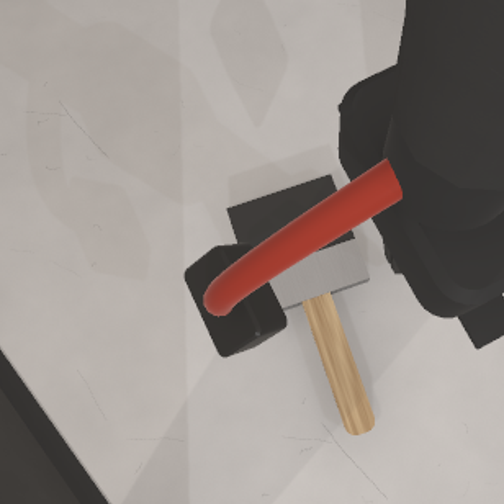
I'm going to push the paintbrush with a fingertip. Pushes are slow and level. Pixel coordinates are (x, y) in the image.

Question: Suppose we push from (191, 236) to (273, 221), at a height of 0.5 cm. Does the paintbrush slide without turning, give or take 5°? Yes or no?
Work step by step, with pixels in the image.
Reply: In the image, it goes mostly right.
The center of mass is at (309, 279).
The push's line passes above the center of mass.
Pushing right, above the center of mass, turns it clockwise.
Answer: No
